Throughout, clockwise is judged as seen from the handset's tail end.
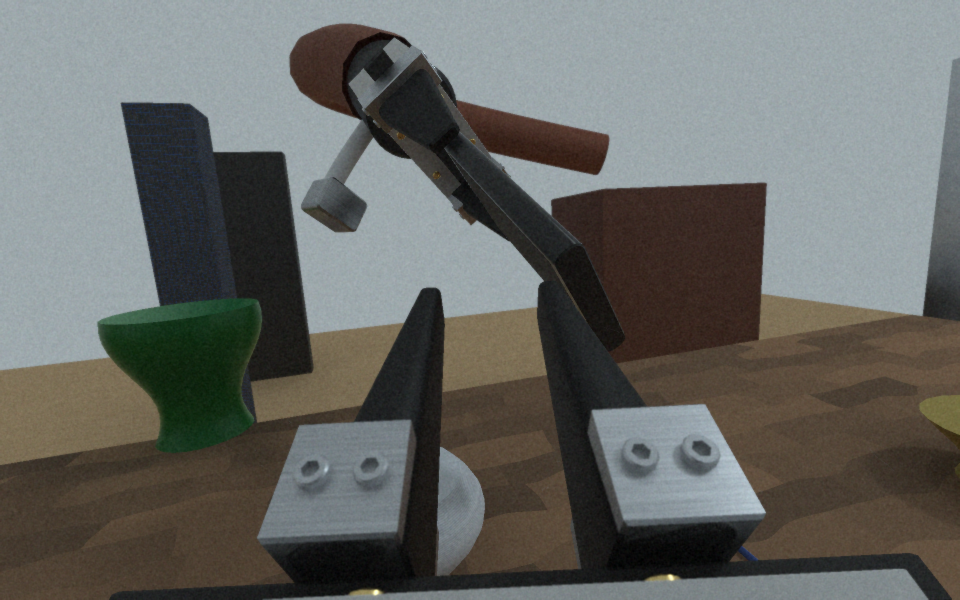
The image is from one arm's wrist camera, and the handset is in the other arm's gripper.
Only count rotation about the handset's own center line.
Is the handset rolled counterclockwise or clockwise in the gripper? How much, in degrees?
counterclockwise, 5°

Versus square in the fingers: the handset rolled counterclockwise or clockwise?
counterclockwise
